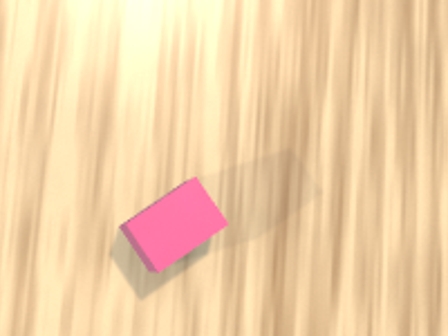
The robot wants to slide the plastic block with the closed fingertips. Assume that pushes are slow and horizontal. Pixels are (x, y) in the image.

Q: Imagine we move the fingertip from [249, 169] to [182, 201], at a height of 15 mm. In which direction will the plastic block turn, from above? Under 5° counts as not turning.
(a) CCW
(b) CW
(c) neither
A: a
